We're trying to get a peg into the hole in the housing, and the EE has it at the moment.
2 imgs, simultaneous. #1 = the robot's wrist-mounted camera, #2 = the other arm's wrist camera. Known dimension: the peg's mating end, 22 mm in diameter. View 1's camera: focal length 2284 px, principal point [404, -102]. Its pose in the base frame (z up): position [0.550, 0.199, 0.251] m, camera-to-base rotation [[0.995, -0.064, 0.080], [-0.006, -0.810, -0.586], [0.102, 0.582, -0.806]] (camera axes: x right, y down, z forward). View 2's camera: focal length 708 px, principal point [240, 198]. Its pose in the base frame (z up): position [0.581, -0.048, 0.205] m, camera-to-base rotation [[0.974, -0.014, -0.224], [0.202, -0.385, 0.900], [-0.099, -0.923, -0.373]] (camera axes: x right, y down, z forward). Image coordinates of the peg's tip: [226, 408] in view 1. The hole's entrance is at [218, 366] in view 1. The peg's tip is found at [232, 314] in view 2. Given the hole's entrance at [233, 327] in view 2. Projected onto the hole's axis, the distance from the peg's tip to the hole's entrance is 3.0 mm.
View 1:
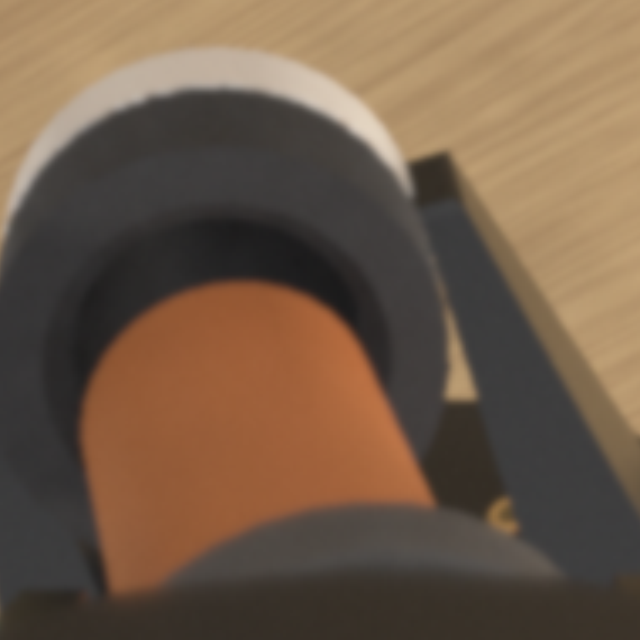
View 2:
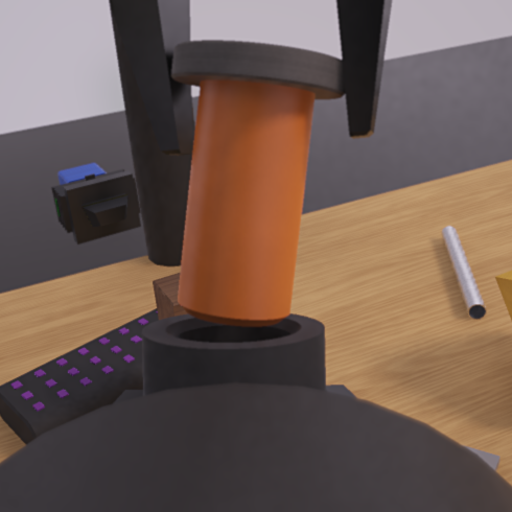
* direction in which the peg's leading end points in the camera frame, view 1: [-0.23, -0.25, 0.94]
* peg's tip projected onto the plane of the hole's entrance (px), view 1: [225, 390]
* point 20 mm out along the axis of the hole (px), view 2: [231, 226]
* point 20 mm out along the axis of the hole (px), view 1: [222, 498]
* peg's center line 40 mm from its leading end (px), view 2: [255, 108]
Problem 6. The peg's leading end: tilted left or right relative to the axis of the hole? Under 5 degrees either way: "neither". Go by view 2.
left
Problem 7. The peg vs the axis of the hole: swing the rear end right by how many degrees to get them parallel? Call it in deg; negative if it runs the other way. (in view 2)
-7
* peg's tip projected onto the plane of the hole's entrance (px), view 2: [233, 329]
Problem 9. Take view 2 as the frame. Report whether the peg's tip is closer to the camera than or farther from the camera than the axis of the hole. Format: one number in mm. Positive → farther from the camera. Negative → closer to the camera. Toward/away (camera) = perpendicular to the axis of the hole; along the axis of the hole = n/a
-2.1
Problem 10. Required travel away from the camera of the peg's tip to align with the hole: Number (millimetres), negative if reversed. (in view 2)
+2.1
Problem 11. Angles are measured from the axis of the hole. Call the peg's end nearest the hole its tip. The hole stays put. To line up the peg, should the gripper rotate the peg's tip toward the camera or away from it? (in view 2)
Rotate the tip 2° toward the camera.
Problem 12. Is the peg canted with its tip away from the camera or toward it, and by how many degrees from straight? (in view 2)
Tip away from the camera, 2°
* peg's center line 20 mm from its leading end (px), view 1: [271, 544]
